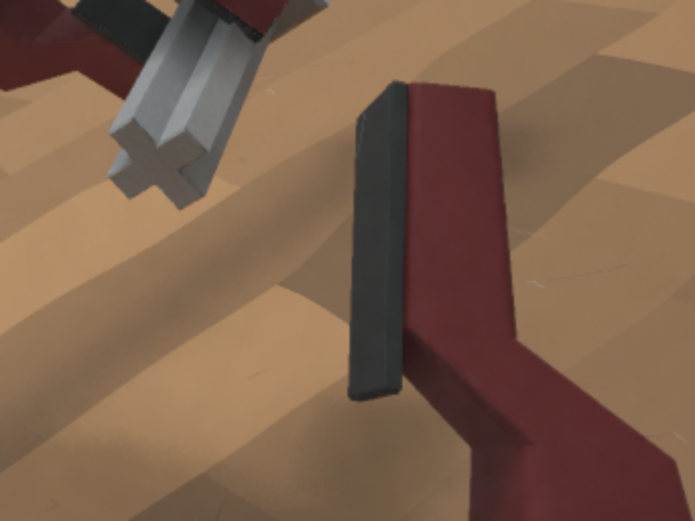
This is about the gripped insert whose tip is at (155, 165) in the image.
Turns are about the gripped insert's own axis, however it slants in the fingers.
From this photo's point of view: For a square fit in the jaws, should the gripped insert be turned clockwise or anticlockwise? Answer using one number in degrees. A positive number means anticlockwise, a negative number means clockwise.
21
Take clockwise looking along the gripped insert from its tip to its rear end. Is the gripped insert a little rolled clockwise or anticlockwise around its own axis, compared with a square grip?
Clockwise
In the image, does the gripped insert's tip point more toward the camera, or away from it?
Toward
